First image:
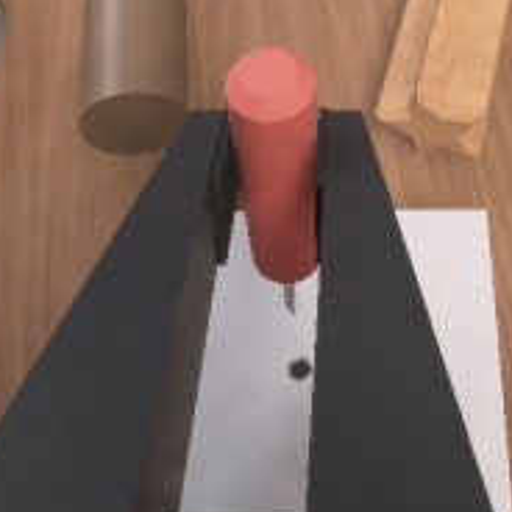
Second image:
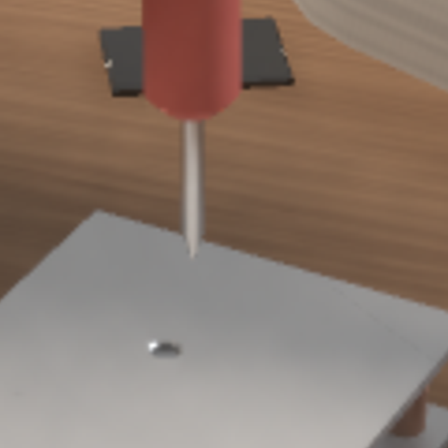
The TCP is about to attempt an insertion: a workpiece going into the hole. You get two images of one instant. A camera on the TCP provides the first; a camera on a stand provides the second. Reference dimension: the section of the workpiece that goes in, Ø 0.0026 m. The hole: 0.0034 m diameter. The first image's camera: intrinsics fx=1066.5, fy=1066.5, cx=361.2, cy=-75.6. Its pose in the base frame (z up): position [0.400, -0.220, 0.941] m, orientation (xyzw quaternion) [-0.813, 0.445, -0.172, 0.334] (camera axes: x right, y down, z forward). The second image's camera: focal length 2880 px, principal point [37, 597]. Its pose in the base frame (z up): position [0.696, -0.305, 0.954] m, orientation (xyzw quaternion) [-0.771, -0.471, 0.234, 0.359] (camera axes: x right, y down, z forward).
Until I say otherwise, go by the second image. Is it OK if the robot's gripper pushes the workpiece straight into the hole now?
No. Move the workpiece 3.0 mm left and 1.4 mm farther from the camera. Then guide it straight in.
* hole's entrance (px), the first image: [299, 368]
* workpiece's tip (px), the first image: [294, 314]
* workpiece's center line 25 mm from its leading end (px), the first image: [286, 238]
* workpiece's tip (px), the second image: [192, 258]
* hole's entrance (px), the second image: [166, 349]
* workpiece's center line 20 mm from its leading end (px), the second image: [192, 104]
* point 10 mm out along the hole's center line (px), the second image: [166, 277]
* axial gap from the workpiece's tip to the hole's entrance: 13.4 mm
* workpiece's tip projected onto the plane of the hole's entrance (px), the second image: [191, 356]
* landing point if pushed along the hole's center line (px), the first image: [299, 348]
